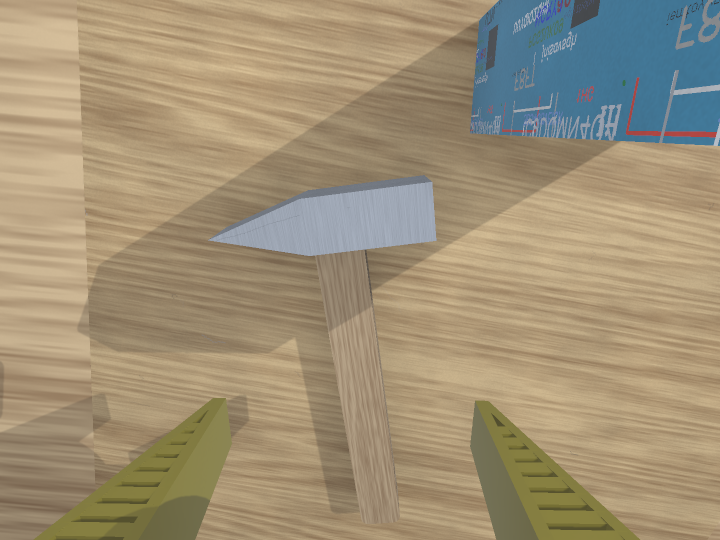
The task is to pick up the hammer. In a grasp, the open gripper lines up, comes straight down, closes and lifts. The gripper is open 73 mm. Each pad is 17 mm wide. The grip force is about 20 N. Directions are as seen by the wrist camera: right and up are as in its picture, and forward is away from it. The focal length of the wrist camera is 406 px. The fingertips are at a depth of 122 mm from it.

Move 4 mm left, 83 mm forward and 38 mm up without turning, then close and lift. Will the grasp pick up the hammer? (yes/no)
yes

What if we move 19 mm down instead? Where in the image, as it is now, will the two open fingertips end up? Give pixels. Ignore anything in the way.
[229, 484] and [472, 487]

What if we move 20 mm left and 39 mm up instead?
[162, 292] and [404, 293]

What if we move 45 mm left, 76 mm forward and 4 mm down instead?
[187, 370] and [336, 371]
